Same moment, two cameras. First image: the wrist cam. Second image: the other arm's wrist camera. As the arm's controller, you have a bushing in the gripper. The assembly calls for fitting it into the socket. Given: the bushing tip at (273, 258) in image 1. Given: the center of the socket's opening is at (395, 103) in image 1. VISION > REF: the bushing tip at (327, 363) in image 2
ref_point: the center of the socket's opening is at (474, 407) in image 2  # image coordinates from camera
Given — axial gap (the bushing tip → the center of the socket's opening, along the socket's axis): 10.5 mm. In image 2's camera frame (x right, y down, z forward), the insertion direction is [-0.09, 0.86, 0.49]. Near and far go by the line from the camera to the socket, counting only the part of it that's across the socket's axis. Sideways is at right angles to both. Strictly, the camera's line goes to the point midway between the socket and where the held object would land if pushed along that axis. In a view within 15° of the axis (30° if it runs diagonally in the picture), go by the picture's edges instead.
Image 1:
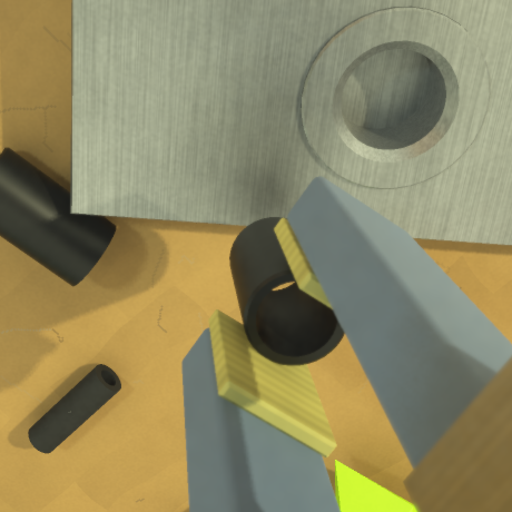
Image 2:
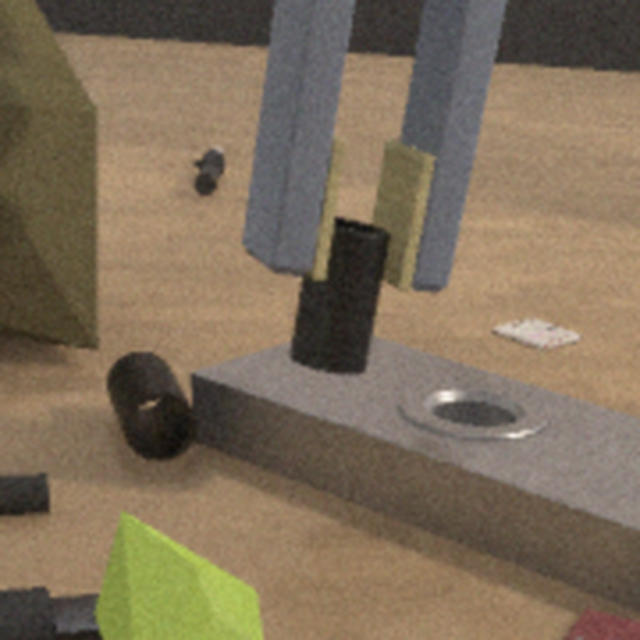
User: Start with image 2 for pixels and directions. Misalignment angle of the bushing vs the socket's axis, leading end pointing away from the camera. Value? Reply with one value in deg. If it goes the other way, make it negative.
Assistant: -5
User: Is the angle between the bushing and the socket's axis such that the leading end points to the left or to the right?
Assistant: Left
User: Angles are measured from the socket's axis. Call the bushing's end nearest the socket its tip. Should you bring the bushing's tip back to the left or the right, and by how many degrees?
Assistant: The right, 7°
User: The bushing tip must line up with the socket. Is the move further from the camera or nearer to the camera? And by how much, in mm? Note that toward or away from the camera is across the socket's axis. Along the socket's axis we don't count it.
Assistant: Further, 10.5 mm
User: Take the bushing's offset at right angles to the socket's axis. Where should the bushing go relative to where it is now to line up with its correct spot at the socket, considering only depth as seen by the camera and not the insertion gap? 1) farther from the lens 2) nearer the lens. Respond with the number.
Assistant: 1
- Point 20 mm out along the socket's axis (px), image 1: (421, 142)
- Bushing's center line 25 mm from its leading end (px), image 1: (294, 314)
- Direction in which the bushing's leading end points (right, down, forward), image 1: [0.00, -0.34, 0.94]
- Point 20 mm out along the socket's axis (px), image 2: (483, 313)
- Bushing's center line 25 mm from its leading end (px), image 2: (350, 234)
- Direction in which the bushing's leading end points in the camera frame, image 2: [-0.21, 0.89, 0.41]
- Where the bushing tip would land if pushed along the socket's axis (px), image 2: (325, 413)
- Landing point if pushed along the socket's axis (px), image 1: (269, 233)
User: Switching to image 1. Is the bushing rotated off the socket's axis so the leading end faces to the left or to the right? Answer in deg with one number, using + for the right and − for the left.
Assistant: -6
